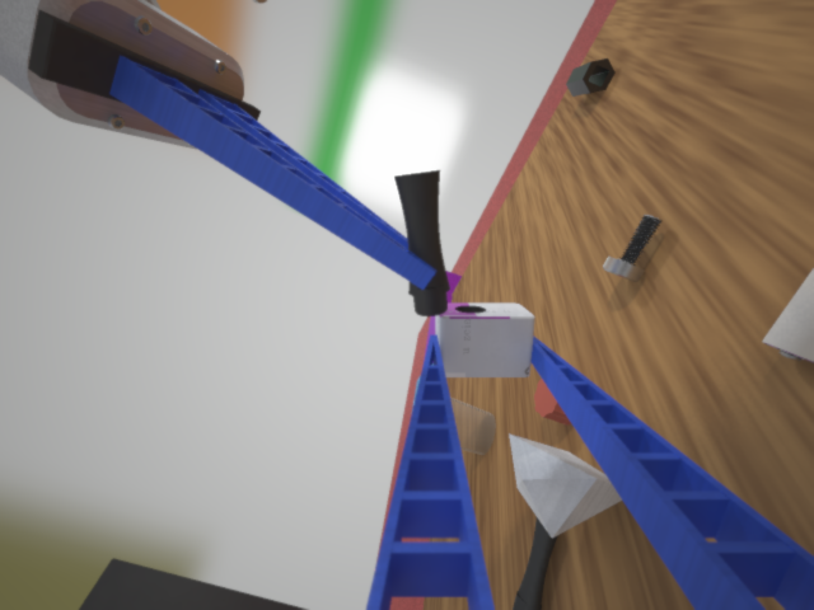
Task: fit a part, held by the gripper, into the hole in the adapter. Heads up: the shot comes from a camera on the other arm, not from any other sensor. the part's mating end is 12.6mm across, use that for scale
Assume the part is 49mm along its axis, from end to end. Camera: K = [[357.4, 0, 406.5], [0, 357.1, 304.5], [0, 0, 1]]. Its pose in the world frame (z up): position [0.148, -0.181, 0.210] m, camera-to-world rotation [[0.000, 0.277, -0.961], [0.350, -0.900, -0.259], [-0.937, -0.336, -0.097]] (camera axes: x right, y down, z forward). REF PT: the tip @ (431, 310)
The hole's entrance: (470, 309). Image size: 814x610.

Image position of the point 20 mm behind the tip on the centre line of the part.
(425, 258)

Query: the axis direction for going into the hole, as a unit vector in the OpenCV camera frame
[0.00, 0.97, 0.24]

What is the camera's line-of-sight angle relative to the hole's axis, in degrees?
75

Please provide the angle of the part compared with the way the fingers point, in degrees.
52

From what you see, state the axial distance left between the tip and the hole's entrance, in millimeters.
3.0

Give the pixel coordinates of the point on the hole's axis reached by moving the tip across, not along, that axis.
(470, 302)

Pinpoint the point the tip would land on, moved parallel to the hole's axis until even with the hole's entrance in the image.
(431, 317)

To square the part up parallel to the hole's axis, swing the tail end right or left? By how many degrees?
6 degrees right

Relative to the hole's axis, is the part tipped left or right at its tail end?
Left

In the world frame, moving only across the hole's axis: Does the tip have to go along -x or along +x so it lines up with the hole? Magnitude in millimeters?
12.7 mm -x

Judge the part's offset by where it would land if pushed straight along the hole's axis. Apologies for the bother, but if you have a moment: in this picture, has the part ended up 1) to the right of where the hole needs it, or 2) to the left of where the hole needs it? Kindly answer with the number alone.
2

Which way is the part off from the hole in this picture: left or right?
left

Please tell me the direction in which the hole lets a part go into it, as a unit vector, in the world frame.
[0.03, -0.94, -0.35]

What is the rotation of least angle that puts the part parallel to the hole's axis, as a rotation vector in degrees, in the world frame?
[-7, -3, 7]

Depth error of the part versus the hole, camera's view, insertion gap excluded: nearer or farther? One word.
nearer

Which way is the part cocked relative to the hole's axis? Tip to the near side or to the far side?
Far side

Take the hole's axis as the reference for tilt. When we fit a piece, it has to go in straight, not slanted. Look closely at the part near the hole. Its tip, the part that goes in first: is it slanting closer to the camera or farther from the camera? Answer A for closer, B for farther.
B
